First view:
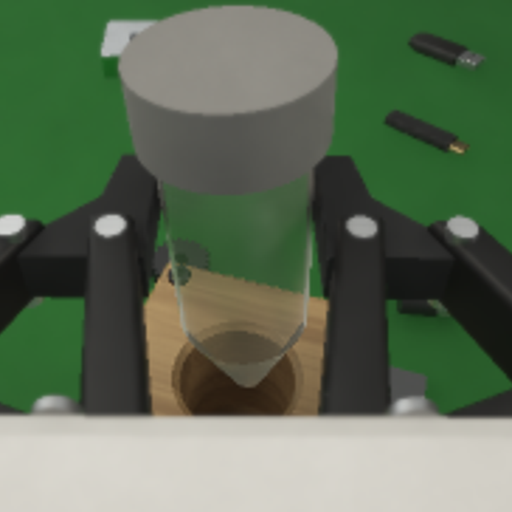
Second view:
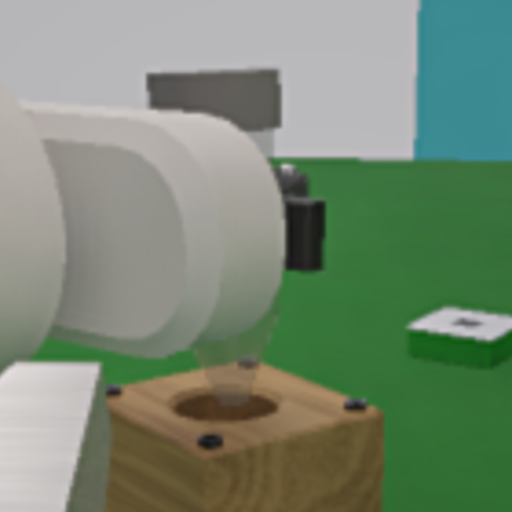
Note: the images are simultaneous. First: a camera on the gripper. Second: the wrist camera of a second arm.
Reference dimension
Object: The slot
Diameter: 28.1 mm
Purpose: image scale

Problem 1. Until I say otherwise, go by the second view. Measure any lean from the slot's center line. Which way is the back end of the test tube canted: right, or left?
It's canted left.
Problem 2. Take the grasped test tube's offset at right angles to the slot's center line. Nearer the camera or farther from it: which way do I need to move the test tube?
Farther from it.
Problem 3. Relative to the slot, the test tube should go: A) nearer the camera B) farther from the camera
B
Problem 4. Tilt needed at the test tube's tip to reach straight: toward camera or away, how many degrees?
Away, 2°
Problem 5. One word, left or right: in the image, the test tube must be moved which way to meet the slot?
left
